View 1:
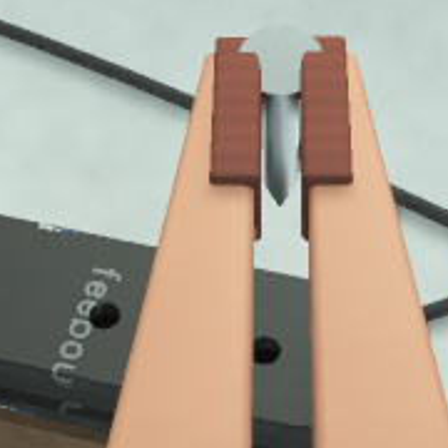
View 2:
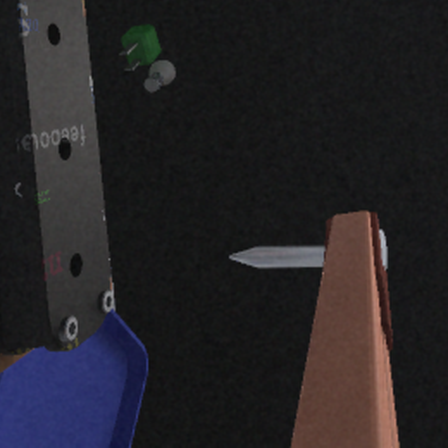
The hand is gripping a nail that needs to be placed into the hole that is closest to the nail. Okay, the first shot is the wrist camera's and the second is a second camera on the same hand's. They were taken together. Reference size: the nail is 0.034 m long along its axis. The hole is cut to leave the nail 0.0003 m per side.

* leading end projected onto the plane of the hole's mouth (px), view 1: (279, 342)

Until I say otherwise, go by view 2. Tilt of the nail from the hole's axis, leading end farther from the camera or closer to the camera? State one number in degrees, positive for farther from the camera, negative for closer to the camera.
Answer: +7.0

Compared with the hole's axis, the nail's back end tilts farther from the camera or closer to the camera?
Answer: closer
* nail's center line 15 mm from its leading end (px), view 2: (294, 256)
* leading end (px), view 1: (279, 204)
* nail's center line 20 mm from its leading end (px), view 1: (280, 124)
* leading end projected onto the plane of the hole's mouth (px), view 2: (81, 270)
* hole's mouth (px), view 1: (264, 350)

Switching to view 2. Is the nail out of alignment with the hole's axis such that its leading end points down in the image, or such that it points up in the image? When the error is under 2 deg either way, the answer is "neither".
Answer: up

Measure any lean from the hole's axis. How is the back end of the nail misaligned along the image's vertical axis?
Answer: Tilted down

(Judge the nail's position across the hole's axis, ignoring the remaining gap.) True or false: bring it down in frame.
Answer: False
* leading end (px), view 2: (230, 257)
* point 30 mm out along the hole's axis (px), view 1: (263, 231)
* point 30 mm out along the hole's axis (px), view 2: (207, 252)
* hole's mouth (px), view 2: (76, 265)

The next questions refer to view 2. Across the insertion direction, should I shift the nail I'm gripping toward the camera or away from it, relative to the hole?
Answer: I should shift it toward the camera.

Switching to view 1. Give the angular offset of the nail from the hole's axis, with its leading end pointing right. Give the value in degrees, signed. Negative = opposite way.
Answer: 0.0
